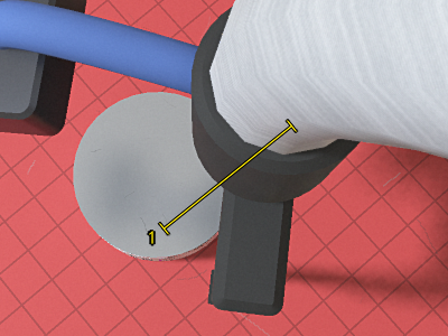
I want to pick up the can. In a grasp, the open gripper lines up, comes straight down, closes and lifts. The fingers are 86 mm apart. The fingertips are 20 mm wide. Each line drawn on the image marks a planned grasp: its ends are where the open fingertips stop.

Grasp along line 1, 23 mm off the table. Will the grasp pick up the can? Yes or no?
No
